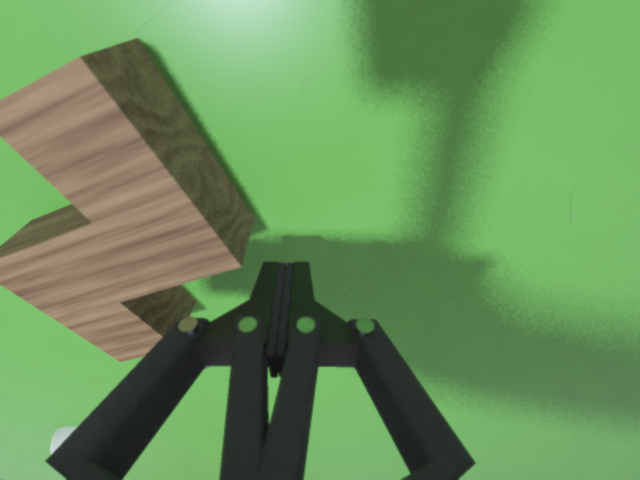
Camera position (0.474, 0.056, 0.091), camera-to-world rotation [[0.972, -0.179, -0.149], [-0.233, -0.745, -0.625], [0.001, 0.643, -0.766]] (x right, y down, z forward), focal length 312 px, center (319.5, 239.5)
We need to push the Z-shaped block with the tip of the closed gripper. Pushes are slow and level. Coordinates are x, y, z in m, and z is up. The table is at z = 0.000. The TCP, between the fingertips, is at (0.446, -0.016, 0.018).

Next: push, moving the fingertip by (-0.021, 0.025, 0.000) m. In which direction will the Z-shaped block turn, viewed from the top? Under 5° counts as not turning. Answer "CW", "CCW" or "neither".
CCW
